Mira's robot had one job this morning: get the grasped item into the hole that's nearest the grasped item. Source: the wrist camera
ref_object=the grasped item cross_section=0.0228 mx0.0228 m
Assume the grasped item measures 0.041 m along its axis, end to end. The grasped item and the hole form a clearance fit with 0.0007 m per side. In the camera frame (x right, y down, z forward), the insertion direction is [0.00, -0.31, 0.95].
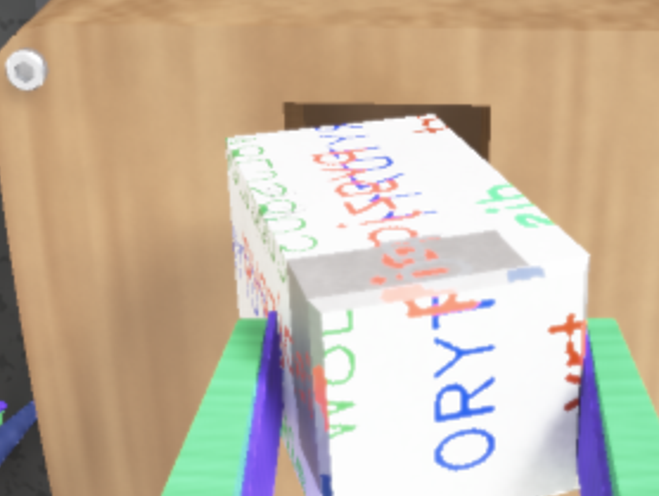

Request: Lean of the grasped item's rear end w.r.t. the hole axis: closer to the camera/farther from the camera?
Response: closer
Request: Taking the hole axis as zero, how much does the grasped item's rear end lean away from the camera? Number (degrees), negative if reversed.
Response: -7
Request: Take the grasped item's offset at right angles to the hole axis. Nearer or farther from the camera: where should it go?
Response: farther
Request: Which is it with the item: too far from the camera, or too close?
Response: Too close to the camera, 2.2 mm.
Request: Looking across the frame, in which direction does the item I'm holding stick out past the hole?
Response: To the left.
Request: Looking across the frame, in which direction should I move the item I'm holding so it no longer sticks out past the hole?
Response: To the right.
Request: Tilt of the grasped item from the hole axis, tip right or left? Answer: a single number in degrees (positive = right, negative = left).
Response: -17
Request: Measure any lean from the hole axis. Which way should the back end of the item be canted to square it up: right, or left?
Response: It should be canted left.
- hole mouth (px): (387, 198)
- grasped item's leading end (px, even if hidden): (333, 222)
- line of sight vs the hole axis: 26 degrees
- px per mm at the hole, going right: 8.3
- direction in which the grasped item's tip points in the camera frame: [-0.31, -0.23, 0.92]
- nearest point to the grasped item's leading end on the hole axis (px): (383, 246)
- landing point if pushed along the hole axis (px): (341, 175)
